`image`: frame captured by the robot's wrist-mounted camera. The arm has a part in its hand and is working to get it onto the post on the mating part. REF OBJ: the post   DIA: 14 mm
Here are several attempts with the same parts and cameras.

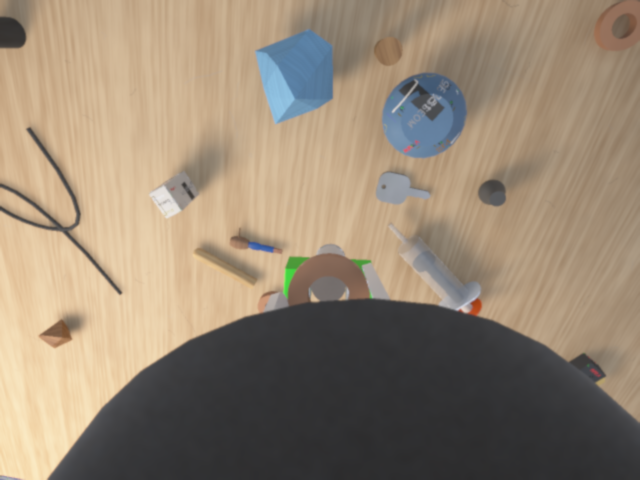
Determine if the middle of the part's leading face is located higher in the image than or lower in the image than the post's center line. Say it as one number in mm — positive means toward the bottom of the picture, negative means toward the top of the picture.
0.2
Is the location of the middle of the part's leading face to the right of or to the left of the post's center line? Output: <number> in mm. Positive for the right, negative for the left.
0.4
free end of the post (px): [328, 285]
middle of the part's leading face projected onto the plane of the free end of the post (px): [329, 286]
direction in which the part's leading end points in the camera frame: [0.04, -0.11, 0.99]

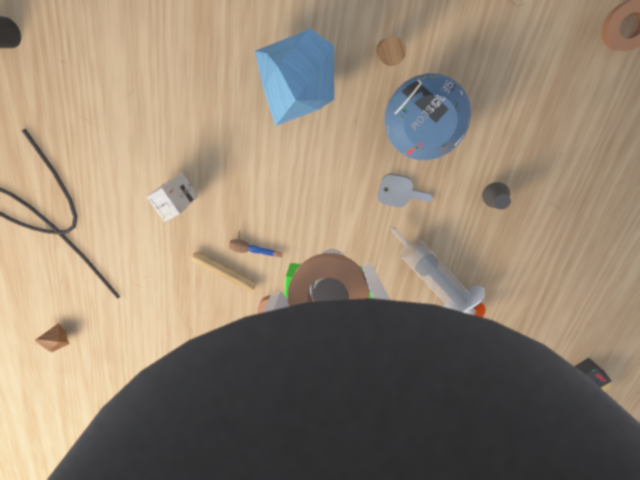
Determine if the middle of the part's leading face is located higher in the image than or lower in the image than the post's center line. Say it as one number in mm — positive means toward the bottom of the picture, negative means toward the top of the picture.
-2.3
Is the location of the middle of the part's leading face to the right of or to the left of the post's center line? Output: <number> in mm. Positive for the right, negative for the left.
-0.3
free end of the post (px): [330, 295]
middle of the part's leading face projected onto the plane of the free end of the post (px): [330, 289]
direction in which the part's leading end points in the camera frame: [0.11, -0.19, 0.97]

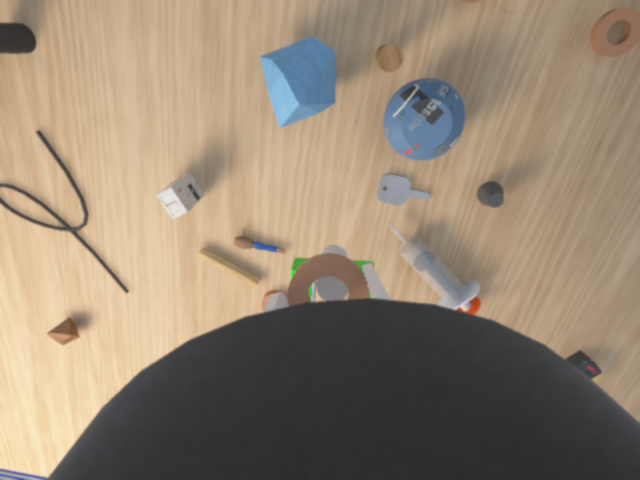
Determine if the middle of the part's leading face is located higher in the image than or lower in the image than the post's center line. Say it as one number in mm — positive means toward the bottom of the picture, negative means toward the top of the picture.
-2.1
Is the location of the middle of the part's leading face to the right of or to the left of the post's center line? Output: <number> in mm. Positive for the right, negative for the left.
-1.3
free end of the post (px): [332, 286]
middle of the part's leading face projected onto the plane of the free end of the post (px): [329, 281]
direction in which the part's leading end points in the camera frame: [0.04, -0.13, 0.99]

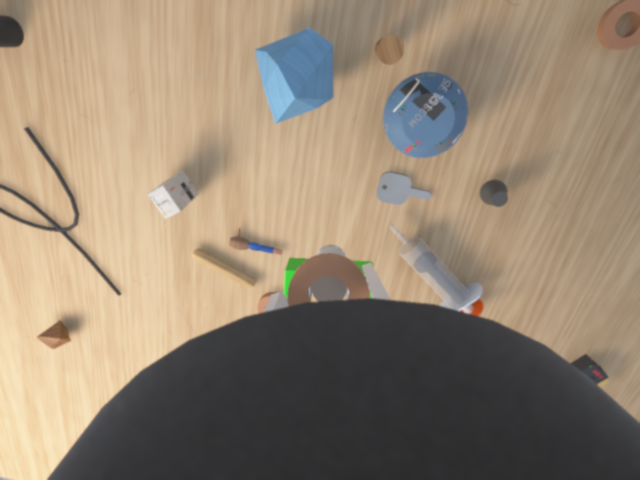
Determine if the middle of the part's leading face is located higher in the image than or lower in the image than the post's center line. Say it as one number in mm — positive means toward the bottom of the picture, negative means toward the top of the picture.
0.0
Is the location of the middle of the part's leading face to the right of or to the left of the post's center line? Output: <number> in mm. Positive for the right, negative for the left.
0.0
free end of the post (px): [329, 288]
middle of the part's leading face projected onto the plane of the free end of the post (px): [329, 288]
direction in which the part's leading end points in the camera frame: [0.04, -0.11, 0.99]

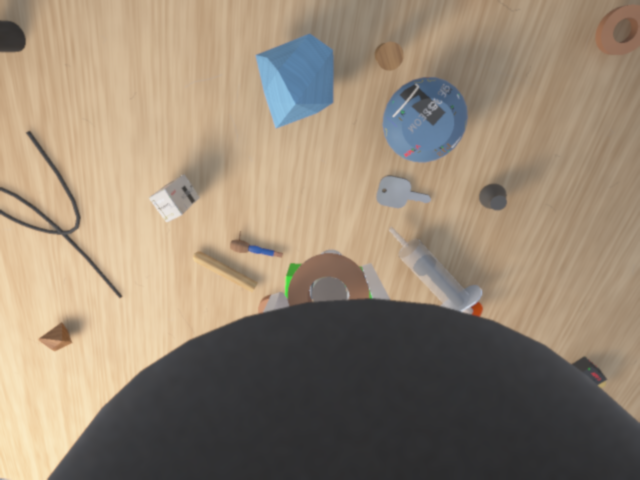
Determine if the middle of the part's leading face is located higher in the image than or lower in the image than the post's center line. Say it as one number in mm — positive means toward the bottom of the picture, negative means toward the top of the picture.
-3.0
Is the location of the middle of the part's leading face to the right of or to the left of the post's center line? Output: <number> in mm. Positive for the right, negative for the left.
0.2
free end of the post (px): [329, 294]
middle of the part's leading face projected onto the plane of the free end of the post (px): [329, 286]
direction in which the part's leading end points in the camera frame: [0.09, -0.13, 0.99]

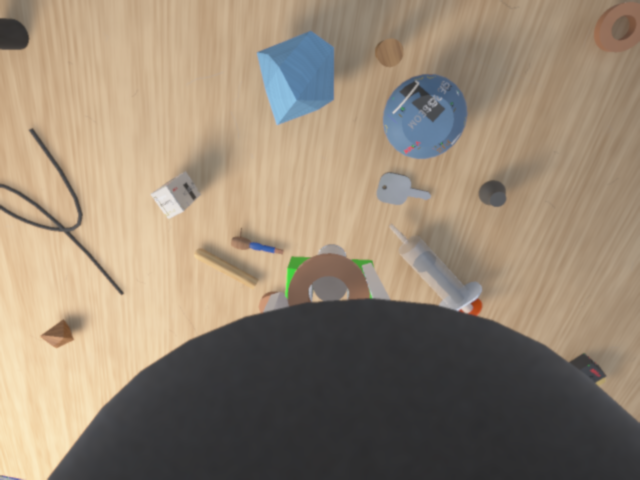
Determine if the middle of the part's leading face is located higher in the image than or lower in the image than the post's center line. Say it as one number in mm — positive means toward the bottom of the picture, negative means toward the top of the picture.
0.1
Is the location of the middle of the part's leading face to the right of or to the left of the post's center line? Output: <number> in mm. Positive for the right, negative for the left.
-0.4
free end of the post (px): [330, 285]
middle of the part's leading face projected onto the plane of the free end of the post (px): [329, 285]
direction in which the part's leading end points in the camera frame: [0.04, -0.11, 0.99]
